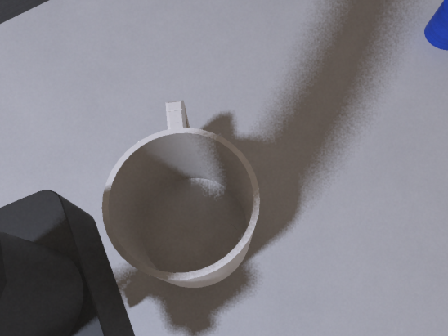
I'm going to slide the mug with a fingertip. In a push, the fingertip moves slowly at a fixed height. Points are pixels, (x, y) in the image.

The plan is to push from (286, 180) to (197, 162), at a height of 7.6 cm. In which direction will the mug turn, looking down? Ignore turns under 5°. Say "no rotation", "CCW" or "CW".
CCW
